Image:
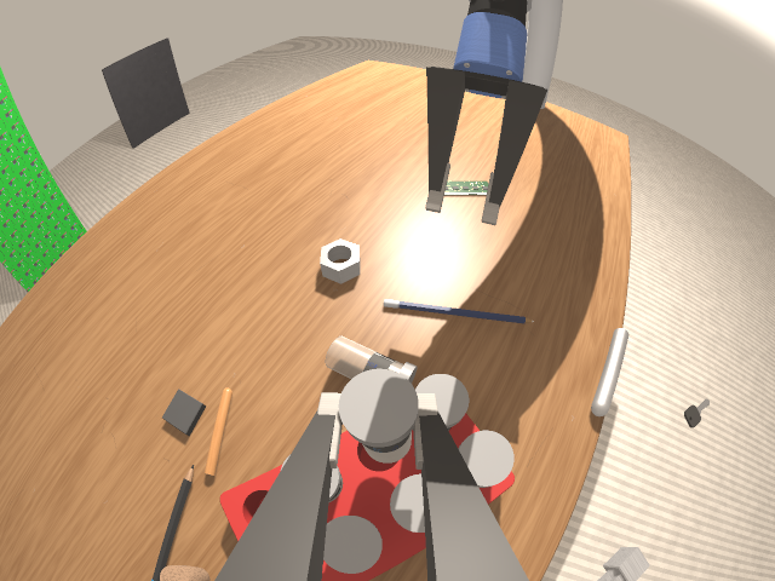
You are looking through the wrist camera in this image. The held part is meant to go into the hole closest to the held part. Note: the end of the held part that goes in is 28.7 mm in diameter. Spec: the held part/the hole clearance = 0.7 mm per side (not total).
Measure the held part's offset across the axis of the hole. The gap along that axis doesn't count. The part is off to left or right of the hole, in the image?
Right
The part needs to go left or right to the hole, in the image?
Left
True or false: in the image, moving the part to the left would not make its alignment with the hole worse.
True
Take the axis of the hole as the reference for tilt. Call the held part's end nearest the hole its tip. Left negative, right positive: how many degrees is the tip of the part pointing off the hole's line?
3°
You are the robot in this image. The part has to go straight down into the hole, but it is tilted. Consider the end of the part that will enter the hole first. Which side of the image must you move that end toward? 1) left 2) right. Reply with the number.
1
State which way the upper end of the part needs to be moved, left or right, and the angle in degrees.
Right, 3 degrees
